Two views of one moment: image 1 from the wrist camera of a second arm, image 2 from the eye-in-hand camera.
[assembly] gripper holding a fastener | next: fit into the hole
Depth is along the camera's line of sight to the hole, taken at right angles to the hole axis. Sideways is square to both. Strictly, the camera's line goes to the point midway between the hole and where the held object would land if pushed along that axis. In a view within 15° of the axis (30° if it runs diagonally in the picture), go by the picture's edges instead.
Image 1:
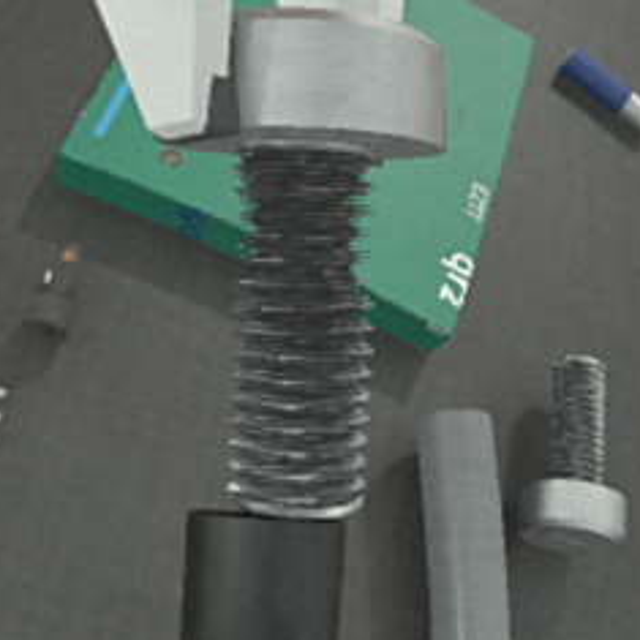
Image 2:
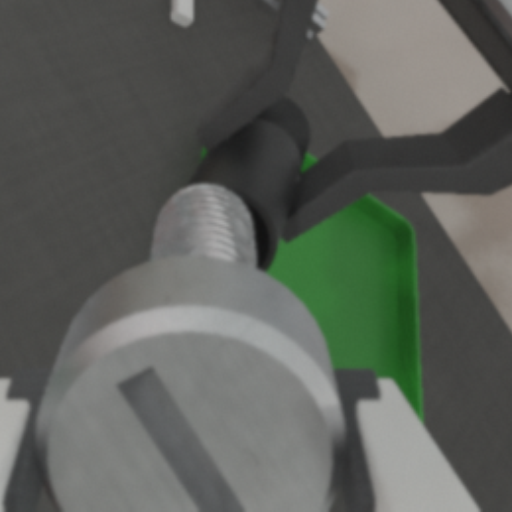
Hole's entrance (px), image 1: (266, 515)
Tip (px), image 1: (295, 501)
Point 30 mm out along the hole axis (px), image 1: (275, 308)
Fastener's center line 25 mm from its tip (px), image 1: (302, 327)
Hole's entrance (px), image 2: (221, 237)
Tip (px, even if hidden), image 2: (204, 228)
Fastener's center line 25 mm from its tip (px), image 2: (200, 290)
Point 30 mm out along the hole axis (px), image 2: (181, 328)
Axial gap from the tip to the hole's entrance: 2 mm
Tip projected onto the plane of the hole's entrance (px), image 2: (207, 222)
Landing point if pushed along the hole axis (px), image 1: (294, 517)

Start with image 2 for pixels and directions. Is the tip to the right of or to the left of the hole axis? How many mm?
Left, 4 mm

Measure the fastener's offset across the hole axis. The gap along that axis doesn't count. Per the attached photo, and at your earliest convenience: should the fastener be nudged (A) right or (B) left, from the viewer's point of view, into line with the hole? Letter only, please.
A

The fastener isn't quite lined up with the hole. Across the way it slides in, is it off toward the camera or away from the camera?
toward

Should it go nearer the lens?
No

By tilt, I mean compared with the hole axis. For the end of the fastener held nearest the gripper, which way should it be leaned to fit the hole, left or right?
left

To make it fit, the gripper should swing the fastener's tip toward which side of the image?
Right

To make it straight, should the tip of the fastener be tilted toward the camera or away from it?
The tip should be tilted 10° toward the camera.

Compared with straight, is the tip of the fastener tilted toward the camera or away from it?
The tip is tilted 10° away from the camera.
